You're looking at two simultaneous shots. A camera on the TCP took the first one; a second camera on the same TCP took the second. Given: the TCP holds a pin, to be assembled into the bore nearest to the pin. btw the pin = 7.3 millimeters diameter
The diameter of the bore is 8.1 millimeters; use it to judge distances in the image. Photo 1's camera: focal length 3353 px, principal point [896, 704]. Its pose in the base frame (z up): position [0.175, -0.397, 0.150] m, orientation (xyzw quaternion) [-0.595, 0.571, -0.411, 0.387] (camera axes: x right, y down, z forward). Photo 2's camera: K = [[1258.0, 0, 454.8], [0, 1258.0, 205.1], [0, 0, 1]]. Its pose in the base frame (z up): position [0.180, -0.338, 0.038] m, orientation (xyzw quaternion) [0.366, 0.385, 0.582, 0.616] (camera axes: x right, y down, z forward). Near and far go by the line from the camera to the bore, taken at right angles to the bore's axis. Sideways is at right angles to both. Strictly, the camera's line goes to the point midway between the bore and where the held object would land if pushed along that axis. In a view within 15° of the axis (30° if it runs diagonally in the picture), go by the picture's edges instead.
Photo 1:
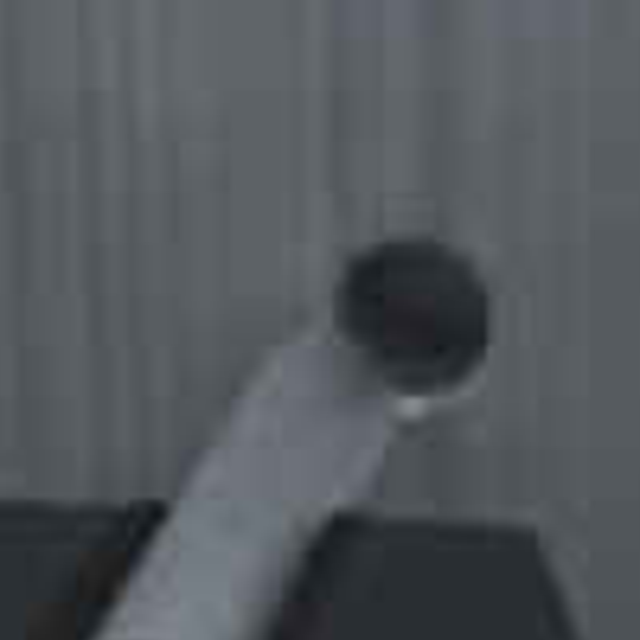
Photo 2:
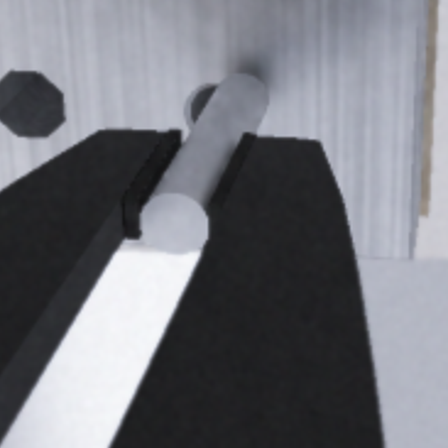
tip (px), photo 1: [327, 400]
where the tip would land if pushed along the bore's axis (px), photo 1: [335, 388]
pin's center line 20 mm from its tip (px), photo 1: [252, 539]
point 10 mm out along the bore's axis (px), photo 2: [203, 143]
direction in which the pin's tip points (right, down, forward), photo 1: [0.02, -0.40, 0.92]
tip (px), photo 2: [242, 98]
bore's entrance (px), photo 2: [218, 115]
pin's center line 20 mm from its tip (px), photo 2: [214, 151]
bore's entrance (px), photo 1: [410, 324]
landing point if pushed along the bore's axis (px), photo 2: [245, 92]
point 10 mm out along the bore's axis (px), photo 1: [380, 377]
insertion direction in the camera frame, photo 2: [0.03, -0.43, 0.90]
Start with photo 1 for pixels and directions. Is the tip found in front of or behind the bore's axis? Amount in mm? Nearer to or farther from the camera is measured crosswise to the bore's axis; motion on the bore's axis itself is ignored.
behind, 5.0 mm
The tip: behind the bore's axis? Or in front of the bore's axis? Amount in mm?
behind, 5.0 mm
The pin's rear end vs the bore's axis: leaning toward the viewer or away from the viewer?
away
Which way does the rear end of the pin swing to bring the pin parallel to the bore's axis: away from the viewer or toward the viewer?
toward
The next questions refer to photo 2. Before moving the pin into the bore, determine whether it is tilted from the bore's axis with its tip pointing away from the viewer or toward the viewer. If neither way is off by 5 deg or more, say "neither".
neither
